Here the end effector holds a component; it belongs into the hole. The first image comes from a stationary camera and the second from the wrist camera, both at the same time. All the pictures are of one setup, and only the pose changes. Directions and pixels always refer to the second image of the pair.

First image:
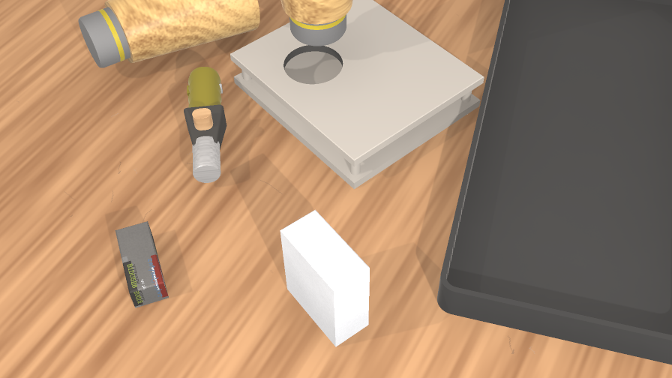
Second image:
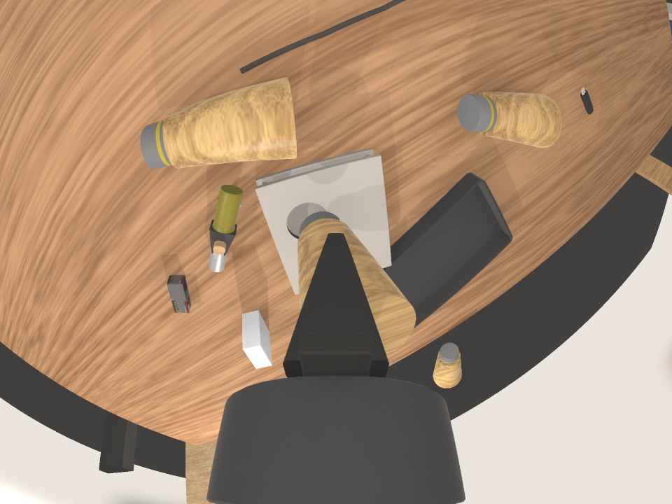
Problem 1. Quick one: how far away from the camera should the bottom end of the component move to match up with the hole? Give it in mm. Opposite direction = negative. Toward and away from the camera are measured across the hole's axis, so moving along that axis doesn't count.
2.1
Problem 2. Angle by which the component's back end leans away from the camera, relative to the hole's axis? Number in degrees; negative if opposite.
0
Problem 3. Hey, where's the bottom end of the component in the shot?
[320, 229]

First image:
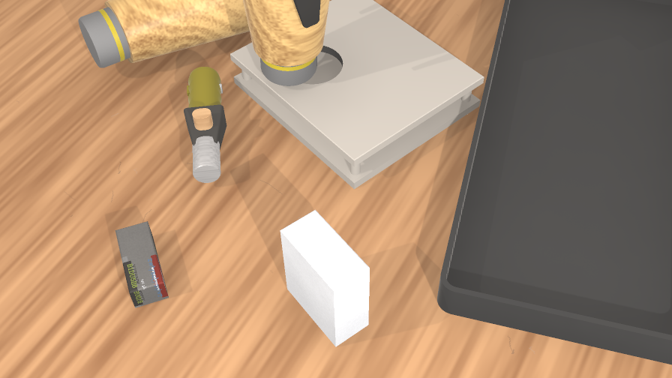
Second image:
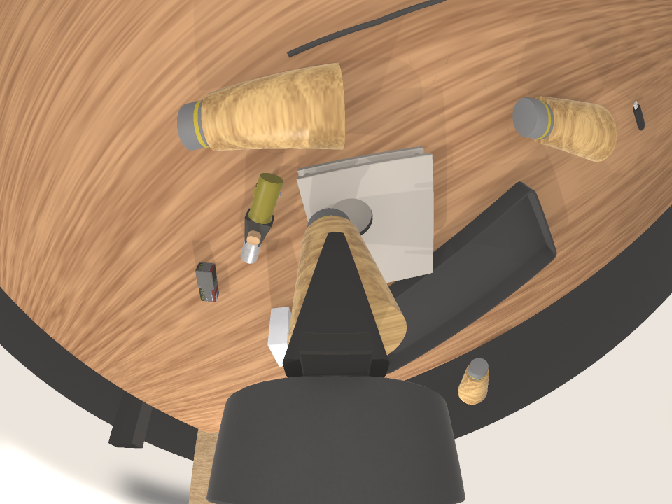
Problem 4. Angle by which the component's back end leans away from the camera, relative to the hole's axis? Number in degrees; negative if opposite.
2
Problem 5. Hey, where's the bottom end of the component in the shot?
[328, 226]

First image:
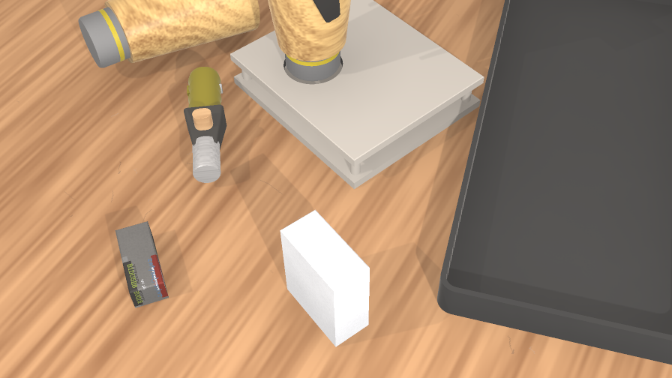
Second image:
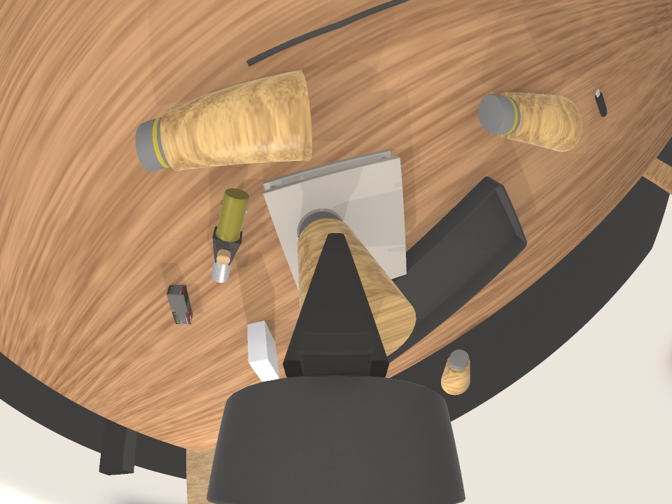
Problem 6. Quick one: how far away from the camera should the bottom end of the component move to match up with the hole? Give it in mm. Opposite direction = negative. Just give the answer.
0.0
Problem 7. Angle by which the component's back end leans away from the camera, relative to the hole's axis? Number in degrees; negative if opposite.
0
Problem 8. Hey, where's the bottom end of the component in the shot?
[320, 229]
